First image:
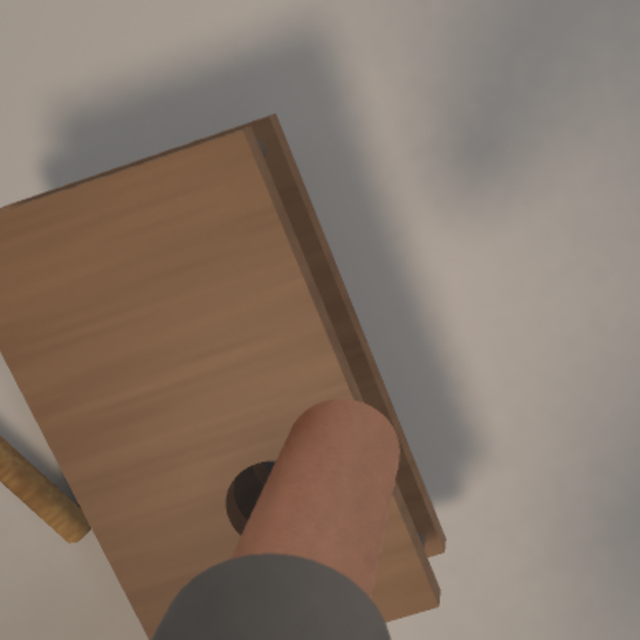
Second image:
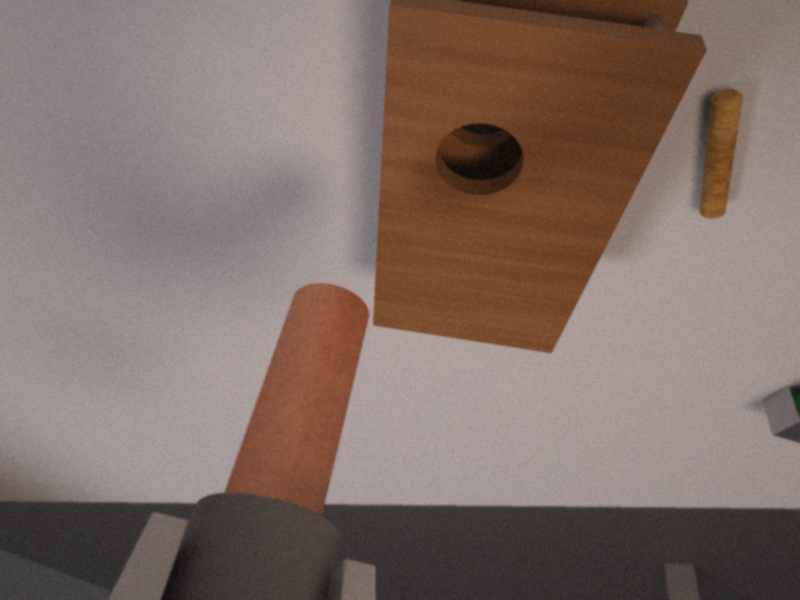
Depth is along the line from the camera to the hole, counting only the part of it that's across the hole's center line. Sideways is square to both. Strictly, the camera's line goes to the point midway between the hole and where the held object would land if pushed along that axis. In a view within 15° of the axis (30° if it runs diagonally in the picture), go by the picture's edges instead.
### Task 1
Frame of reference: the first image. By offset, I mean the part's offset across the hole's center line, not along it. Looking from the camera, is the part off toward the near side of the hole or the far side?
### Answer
Near side

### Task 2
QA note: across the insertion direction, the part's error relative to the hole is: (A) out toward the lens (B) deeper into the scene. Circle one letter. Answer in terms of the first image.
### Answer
A

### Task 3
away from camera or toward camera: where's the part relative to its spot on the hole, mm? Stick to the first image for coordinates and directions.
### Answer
toward camera, 36 mm

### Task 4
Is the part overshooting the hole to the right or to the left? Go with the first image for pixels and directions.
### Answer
right
